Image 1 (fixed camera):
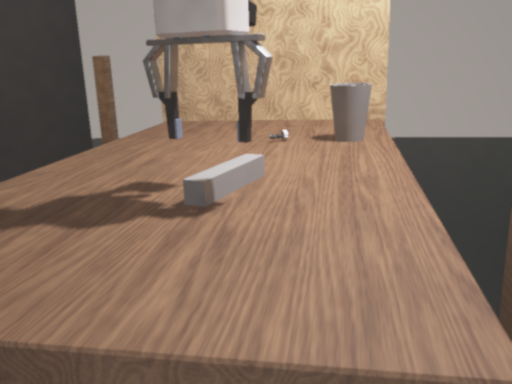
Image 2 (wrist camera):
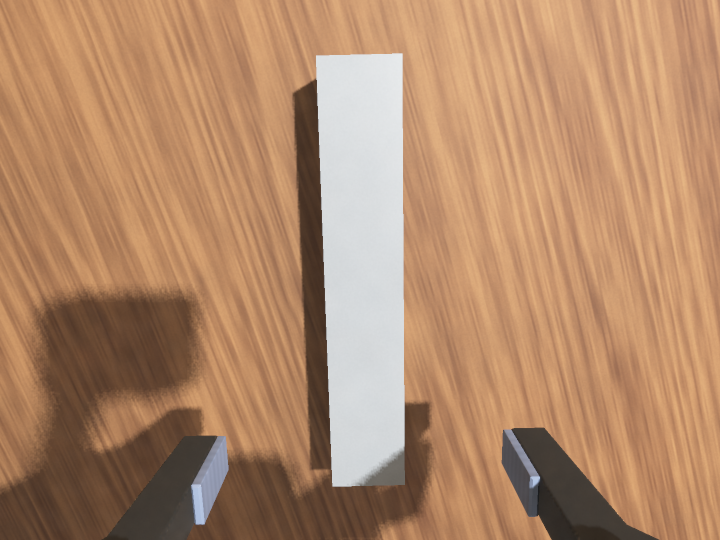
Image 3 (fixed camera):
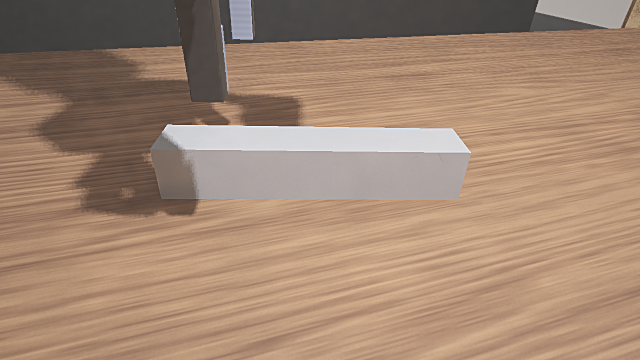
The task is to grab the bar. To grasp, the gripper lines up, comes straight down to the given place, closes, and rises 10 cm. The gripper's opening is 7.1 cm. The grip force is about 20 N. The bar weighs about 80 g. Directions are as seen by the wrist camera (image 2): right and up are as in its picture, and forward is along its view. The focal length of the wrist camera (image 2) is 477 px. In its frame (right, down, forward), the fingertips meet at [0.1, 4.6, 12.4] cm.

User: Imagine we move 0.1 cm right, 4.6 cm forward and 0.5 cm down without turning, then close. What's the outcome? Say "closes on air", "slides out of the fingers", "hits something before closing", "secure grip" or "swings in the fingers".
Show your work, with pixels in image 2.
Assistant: Open fingertips: [265, 415] and [464, 410]
Their height above the table: 1.5 cm
Way in: clear.
The fingers overlap it by 1.0 cm from their tips.
Width at the pads: 2.4 cm
Once gripped, the pads press on it head-on.
Weight: about 80 g
Center of mass: [363, 280], 4.8 cm horizontally from the middle of where it's gripped
The pads can hold that.
Answer: secure grip

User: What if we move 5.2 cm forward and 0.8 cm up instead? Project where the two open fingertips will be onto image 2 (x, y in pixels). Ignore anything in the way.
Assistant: [266, 377] and [459, 372]

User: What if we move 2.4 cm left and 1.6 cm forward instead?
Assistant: [160, 431] and [401, 425]
